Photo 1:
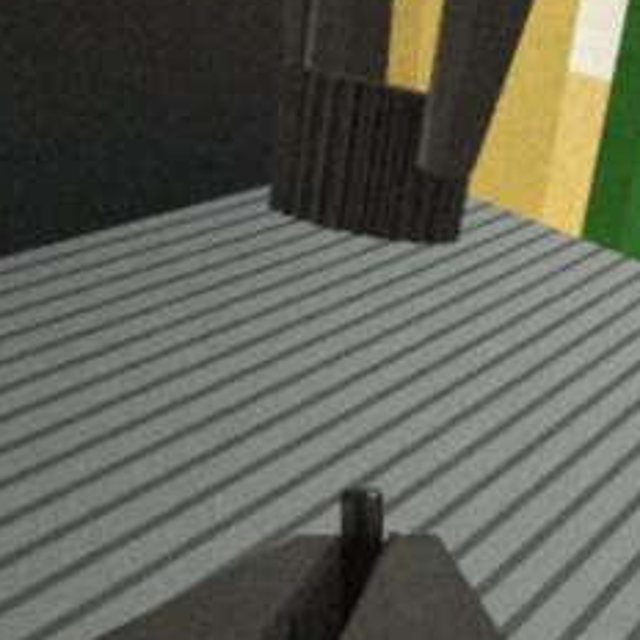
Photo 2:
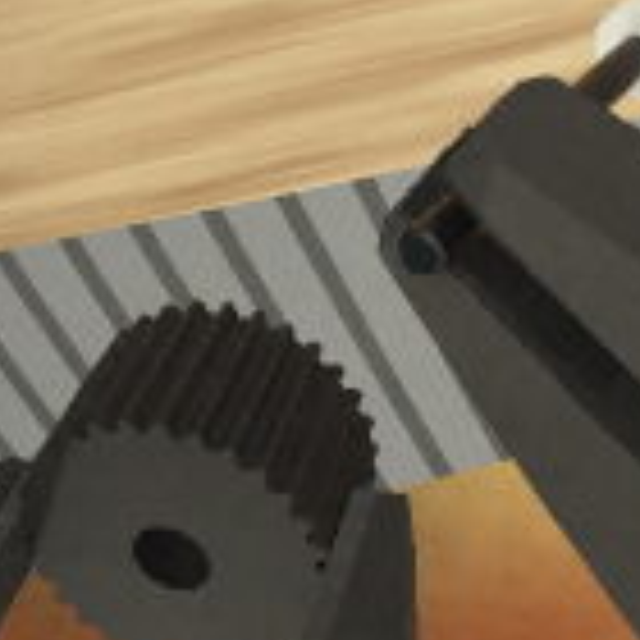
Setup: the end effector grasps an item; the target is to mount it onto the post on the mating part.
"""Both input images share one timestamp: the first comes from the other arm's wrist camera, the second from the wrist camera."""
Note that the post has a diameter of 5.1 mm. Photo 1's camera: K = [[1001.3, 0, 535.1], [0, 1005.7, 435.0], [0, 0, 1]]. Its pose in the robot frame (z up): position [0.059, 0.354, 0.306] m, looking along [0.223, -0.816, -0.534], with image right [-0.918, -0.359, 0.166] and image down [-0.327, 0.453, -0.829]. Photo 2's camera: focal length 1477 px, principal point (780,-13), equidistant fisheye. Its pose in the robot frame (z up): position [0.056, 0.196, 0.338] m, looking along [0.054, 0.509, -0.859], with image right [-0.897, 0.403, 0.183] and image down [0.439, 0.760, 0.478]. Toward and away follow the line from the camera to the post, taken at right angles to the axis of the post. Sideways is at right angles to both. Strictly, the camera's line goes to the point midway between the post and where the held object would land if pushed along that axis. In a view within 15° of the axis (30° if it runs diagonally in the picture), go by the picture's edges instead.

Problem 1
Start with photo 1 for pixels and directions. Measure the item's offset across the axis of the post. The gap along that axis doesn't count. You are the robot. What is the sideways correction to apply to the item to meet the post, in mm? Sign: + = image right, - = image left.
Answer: -1.2 mm
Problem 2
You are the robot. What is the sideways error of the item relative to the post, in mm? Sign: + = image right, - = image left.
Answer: +1.2 mm
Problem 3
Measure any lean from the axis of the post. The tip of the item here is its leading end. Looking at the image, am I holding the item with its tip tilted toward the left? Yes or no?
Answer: Yes
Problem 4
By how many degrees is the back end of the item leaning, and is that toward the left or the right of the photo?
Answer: 10°, toward the right.
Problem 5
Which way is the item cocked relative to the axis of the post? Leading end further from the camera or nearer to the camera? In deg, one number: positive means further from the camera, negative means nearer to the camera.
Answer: 14
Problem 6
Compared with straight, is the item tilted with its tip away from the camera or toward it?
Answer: It's tilted with its tip away from the camera.
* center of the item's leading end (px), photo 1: (365,221)
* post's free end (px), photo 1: (361,489)
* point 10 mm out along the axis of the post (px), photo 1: (359,405)
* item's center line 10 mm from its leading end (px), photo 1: (378,133)
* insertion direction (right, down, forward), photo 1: [0.01, 0.99, 0.11]
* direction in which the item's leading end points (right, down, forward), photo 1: [-0.20, 0.93, 0.31]
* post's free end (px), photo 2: (419,256)
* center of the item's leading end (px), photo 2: (233,429)
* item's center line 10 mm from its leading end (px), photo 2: (193,511)
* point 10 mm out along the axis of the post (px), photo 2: (364,307)
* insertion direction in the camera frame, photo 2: [0.26, -0.28, 0.92]
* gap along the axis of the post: 31.3 mm
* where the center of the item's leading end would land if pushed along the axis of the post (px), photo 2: (426,249)
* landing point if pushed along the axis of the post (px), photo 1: (371,489)
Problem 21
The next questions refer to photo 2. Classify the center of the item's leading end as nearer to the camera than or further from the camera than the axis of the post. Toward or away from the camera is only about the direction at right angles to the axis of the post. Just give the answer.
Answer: nearer
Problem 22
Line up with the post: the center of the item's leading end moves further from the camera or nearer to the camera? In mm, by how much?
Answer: 1.2 mm further
